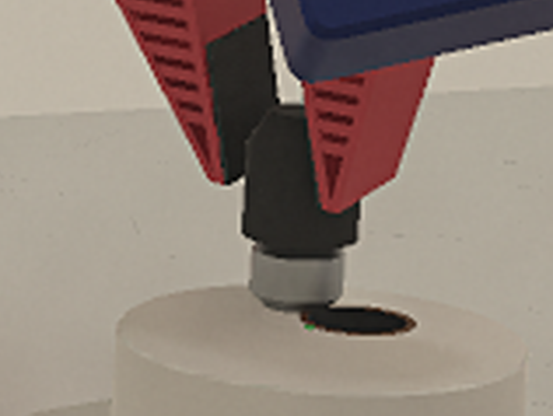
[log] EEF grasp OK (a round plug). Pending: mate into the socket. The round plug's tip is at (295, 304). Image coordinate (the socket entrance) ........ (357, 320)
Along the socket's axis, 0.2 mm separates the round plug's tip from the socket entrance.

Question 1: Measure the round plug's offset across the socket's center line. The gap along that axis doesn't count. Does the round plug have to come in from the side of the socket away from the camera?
Yes

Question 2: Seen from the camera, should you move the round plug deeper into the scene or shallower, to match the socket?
Shallower

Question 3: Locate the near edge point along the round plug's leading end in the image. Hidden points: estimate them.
(294, 313)

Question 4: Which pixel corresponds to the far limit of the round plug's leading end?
(295, 296)

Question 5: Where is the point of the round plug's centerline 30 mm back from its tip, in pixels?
(305, 156)

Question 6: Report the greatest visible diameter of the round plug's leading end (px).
66 px

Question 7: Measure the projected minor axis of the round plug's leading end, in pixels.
17 px

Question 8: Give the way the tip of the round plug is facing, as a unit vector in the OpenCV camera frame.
[-0.07, 1.00, 0.04]

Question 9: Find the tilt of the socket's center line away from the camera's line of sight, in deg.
76 deg

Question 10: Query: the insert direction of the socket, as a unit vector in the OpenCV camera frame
[-0.07, 1.00, 0.03]

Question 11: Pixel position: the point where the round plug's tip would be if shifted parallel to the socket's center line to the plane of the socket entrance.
(294, 305)

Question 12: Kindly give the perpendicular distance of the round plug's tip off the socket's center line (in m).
0.0152 m
